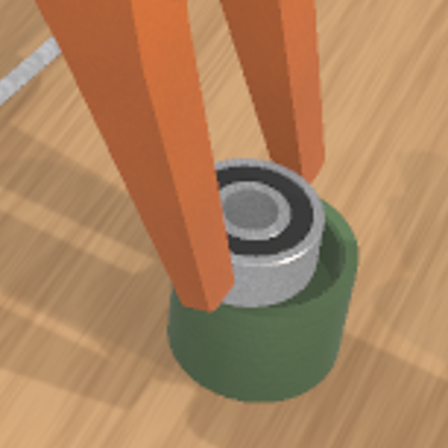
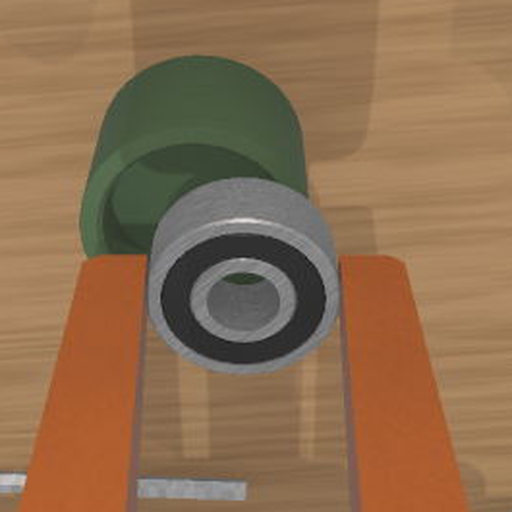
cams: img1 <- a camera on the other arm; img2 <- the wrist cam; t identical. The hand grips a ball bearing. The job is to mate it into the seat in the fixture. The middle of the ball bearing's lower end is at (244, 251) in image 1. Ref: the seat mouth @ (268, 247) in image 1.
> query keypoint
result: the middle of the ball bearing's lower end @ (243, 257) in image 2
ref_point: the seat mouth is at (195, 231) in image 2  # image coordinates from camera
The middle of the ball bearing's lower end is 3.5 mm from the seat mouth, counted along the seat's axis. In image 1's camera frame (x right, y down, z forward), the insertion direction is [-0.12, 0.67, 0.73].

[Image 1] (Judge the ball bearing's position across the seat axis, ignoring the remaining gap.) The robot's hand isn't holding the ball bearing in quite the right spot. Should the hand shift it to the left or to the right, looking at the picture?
It should shift it to the right.
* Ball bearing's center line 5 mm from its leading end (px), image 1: (248, 228)
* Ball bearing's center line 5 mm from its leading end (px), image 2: (243, 281)
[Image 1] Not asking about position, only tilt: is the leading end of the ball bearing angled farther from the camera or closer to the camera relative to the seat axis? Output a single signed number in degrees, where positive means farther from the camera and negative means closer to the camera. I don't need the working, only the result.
0
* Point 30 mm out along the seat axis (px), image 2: (183, 401)
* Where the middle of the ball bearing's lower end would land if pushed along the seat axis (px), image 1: (242, 267)
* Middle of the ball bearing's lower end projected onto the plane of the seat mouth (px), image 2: (243, 240)
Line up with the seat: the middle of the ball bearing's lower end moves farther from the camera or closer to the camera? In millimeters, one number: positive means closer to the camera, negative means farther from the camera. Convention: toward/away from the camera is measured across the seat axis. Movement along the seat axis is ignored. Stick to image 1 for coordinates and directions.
-5
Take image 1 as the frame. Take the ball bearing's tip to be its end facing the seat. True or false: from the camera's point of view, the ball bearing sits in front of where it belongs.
True
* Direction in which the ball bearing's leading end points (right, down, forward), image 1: [-0.12, 0.68, 0.73]
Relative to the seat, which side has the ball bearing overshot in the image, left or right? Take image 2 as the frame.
Right
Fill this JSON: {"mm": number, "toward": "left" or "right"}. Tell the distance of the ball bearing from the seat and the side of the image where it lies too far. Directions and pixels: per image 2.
{"mm": 6, "toward": "right"}
